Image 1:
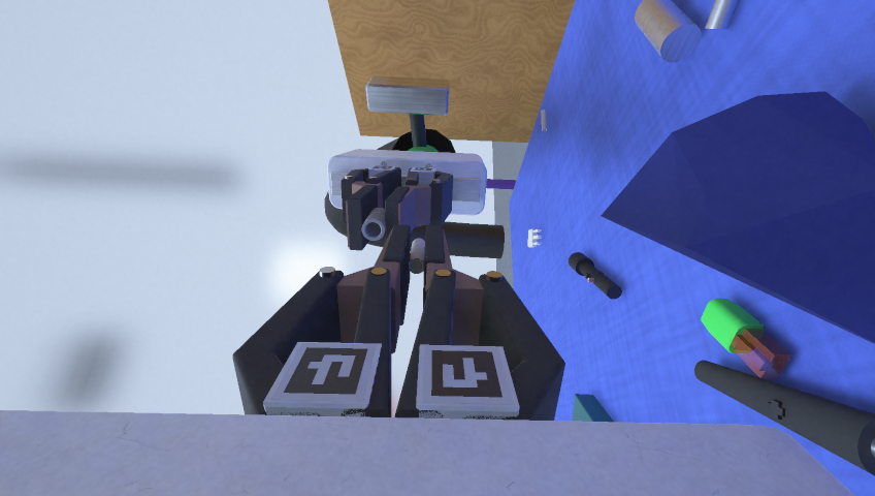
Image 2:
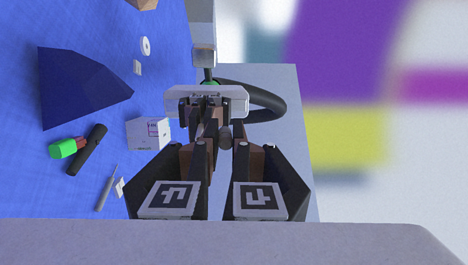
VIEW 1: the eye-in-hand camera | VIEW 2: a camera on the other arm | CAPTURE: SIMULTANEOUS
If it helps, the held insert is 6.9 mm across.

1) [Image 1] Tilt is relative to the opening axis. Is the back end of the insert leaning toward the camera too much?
Yes

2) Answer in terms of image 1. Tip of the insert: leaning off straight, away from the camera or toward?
Away

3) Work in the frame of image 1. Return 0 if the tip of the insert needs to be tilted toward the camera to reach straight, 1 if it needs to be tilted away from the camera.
0

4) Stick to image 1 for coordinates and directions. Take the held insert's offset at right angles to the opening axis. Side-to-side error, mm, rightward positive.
22.9 mm
